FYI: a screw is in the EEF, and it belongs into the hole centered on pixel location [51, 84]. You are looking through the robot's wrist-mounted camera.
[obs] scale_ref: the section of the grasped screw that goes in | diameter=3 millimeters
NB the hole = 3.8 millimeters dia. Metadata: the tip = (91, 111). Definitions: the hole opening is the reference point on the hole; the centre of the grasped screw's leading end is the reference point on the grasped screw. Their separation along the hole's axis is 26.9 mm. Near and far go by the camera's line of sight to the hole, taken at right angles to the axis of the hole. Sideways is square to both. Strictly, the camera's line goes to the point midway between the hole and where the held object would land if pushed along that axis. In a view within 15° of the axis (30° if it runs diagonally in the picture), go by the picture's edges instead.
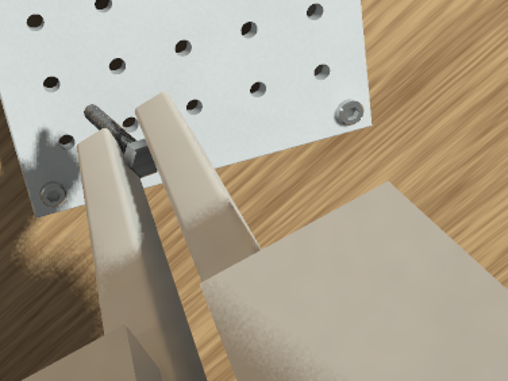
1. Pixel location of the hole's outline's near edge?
(48, 77)
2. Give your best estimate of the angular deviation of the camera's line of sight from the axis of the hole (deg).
18
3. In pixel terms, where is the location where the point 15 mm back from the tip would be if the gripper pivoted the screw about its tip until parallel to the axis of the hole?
(107, 142)
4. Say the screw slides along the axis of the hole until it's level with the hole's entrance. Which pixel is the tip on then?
(70, 71)
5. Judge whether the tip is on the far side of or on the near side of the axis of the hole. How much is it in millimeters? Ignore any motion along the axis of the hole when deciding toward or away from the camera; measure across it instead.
1.0 mm to the near side
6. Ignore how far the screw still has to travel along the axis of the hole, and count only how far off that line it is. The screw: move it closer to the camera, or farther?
Farther
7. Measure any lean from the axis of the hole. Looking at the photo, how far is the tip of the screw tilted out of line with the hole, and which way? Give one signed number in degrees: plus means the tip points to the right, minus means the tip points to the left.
-9°
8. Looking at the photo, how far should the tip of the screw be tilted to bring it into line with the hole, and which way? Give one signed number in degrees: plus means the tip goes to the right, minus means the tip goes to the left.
9°
